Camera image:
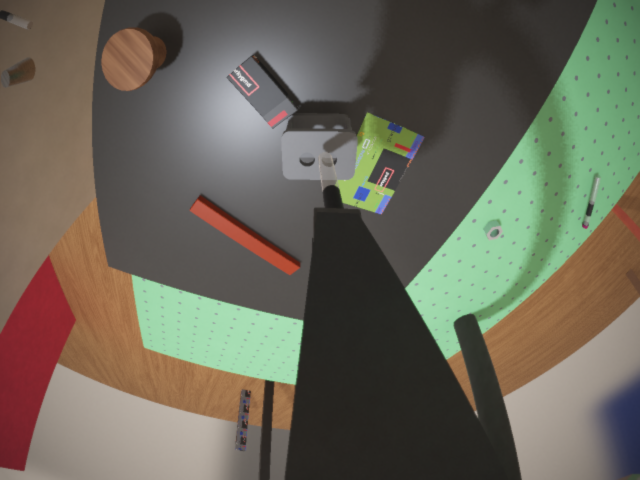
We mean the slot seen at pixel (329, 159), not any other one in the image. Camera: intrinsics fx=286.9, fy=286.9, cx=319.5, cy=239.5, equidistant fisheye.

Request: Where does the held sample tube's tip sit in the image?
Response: (325, 157)
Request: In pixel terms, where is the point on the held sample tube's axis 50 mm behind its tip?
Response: (333, 201)
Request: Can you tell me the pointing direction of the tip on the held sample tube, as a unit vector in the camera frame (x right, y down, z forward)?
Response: [-0.06, -0.66, 0.75]
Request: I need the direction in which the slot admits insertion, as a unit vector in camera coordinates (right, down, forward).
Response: [-0.02, -0.66, 0.75]
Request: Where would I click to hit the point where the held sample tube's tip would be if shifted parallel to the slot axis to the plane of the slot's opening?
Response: (324, 150)
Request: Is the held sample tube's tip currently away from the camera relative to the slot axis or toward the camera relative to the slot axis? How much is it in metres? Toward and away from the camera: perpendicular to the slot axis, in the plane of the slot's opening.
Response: toward, 0.0073 m
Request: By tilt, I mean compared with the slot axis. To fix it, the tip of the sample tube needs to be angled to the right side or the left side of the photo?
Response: It needs to be angled to the right side.
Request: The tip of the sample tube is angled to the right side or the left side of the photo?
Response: It is angled to the left side.
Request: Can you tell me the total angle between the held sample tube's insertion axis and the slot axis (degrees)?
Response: 3°
